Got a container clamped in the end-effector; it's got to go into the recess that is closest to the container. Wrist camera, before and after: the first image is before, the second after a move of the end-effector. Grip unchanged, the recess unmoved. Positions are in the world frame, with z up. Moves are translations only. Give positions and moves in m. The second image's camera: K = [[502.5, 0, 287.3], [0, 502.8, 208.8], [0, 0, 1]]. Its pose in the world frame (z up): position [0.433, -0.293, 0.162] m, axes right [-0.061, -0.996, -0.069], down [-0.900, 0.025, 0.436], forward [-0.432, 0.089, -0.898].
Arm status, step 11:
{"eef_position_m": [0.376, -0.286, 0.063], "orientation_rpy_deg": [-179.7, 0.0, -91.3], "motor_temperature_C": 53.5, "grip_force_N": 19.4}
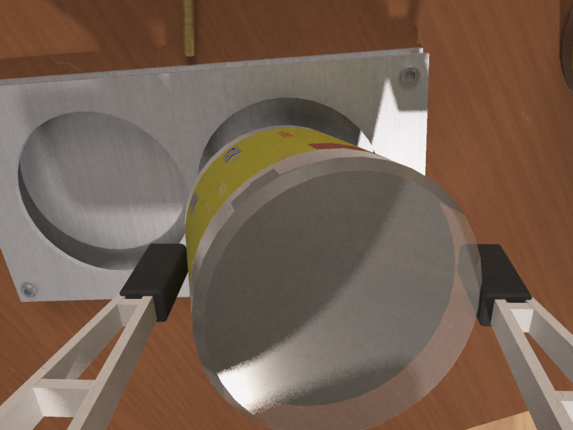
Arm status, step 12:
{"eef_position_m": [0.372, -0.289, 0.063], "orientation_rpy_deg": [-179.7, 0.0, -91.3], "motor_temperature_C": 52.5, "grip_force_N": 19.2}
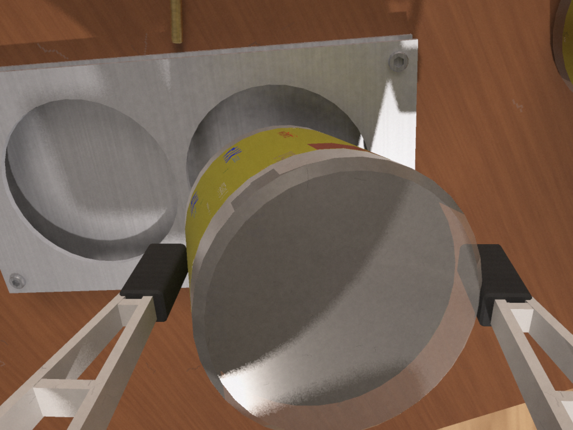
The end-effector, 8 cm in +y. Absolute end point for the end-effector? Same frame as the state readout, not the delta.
[0.372, -0.209, 0.063]

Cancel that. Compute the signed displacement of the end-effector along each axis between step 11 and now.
[-0.004, -0.003, 0.000]

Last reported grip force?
19.2 N

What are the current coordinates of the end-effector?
[0.372, -0.289, 0.063]
